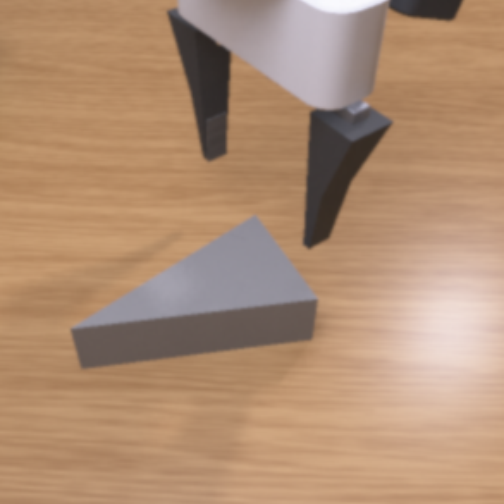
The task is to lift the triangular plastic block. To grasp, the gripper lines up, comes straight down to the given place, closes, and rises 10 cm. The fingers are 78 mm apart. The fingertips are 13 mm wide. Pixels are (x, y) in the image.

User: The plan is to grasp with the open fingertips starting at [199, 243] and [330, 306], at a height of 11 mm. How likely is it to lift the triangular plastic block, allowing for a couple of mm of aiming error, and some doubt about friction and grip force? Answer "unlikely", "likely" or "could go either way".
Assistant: could go either way
